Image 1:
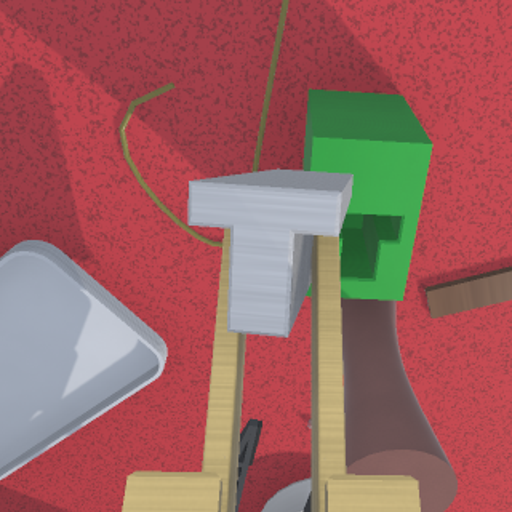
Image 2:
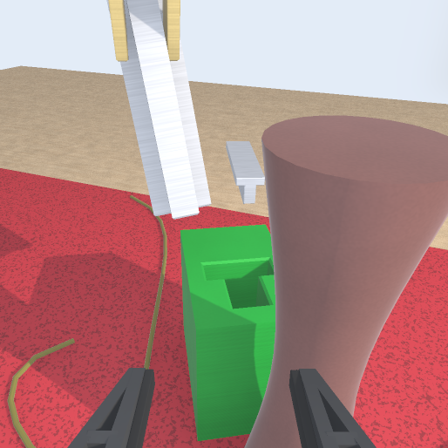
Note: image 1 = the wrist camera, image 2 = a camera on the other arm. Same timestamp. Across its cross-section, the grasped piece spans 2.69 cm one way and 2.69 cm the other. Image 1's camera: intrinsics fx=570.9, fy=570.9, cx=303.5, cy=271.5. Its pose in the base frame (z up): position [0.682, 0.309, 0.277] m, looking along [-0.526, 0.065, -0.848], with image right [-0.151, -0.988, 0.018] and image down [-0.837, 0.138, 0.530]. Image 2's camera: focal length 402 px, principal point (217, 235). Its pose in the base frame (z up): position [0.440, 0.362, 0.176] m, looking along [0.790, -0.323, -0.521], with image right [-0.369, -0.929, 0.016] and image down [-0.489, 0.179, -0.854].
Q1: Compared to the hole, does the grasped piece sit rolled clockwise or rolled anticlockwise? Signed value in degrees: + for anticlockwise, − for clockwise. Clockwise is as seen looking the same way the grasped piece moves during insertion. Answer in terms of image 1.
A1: 1
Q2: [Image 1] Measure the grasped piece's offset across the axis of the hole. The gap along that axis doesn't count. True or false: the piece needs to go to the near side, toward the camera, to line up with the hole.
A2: False
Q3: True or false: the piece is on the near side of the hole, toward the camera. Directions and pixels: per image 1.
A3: True
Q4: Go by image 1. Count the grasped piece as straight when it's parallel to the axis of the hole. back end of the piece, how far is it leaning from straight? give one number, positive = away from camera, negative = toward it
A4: -21°
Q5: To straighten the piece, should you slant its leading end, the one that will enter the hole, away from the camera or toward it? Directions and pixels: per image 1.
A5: toward
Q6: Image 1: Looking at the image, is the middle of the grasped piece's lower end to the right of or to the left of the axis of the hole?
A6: Left
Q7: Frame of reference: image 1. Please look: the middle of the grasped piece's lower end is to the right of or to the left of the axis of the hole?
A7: Left
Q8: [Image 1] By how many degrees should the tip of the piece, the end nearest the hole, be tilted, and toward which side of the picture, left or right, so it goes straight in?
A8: 4° to the left
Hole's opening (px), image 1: (360, 248)
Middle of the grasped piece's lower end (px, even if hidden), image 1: (313, 209)
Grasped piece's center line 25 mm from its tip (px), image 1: (306, 216)
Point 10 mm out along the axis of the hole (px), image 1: (362, 260)
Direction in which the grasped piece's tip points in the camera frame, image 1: [0.10, -0.20, 0.98]
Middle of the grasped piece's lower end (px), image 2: (184, 212)
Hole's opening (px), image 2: (243, 281)
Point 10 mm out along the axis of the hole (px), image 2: (244, 262)
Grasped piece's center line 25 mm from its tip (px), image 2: (172, 156)
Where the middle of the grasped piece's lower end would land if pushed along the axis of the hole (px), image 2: (185, 251)
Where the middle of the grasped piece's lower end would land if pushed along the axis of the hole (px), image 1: (311, 186)
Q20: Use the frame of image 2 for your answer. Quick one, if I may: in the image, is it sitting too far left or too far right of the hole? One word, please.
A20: left
